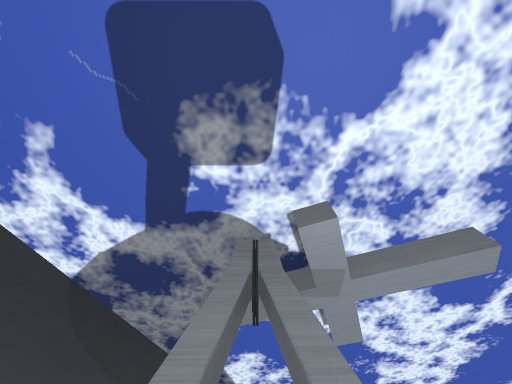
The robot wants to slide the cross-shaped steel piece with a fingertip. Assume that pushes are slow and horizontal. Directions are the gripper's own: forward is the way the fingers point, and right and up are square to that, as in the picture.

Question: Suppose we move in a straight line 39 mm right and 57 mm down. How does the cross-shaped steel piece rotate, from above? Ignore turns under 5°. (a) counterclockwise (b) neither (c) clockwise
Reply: a
